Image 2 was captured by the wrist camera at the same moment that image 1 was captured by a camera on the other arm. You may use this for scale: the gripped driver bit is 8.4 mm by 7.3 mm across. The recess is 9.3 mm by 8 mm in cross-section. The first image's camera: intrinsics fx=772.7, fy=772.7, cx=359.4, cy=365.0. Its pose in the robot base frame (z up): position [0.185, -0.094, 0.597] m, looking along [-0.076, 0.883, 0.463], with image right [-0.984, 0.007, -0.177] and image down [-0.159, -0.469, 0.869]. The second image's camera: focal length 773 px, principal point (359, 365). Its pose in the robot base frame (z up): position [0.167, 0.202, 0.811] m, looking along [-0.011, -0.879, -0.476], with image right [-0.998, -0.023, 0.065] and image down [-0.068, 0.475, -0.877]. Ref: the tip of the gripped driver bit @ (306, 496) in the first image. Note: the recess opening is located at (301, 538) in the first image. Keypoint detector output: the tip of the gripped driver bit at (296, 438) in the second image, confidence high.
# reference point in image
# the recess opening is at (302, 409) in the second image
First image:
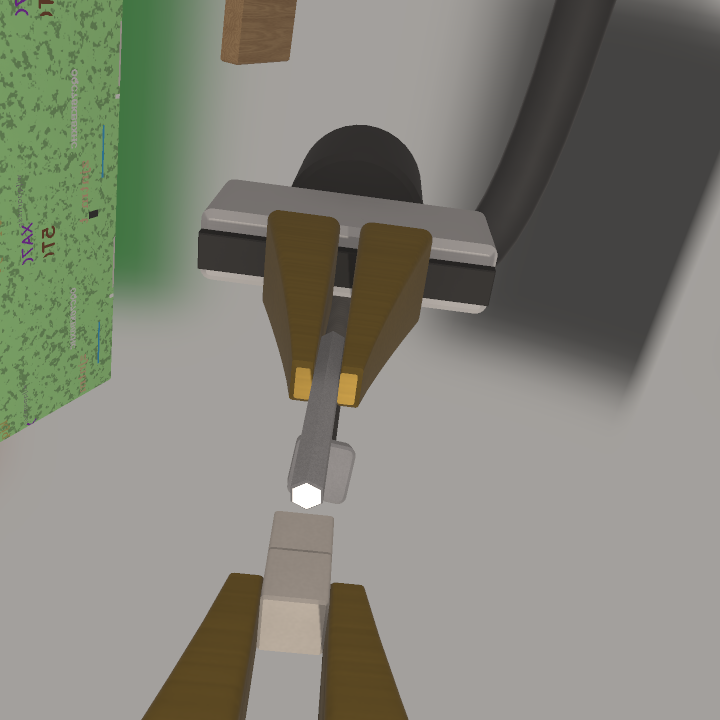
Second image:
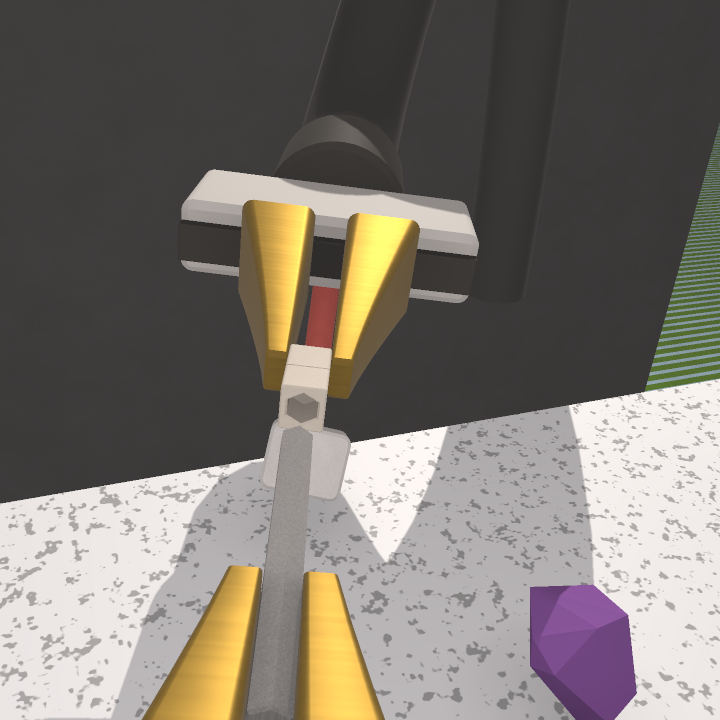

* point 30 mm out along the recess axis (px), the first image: (311, 454)
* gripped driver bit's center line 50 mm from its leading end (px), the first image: (325, 387)
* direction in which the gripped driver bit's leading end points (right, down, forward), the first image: [-0.04, 0.46, -0.88]
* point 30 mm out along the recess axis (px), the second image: (290, 478)
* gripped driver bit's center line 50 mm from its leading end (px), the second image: (281, 588)
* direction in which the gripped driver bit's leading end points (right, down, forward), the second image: [-0.01, -0.48, 0.88]
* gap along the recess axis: 15.8 mm
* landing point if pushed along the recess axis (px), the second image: (302, 404)
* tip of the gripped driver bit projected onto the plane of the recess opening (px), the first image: (301, 543)

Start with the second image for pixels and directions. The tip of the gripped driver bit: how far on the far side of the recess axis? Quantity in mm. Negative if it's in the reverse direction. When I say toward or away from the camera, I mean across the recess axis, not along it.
-1.5

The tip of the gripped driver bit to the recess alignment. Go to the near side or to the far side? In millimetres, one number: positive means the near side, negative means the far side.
-1.5

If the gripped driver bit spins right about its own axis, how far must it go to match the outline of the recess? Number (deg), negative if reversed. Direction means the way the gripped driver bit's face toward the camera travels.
-5
